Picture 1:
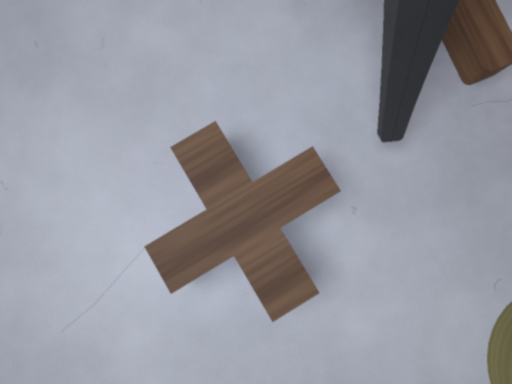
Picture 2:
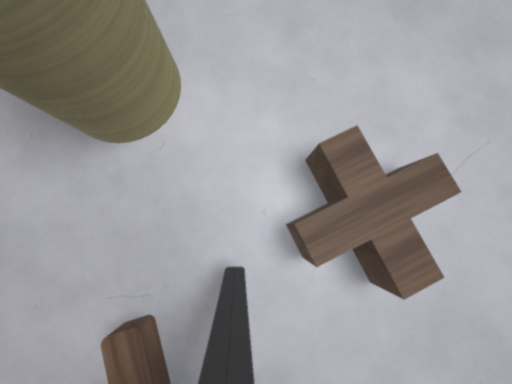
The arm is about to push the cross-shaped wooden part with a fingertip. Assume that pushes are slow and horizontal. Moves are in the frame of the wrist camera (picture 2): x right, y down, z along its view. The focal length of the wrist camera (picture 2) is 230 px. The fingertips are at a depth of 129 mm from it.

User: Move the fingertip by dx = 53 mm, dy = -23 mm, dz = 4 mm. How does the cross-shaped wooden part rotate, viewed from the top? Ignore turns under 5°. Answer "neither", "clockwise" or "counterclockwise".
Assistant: neither

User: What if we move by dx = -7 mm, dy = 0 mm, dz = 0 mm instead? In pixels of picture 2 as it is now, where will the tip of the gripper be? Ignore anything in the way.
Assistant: (222, 269)
